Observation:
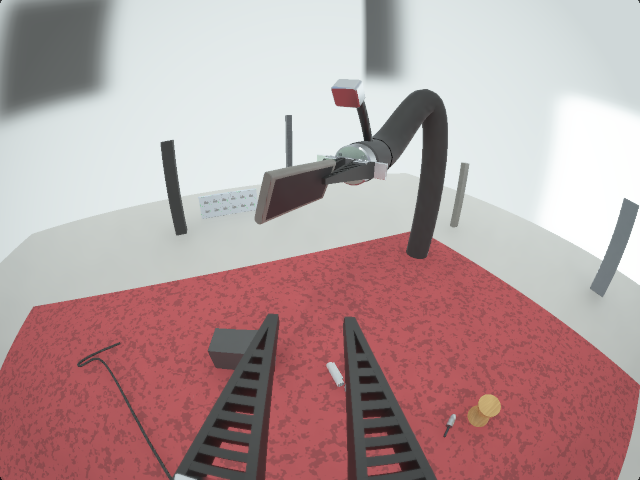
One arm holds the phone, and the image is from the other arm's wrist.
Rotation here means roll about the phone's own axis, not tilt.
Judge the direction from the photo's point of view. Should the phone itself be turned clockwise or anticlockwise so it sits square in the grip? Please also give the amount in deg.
19 degrees anticlockwise

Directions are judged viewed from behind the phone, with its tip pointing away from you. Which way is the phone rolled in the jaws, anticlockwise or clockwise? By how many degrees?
19 degrees anticlockwise

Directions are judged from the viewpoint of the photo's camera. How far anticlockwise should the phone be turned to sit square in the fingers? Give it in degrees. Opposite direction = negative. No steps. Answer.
19
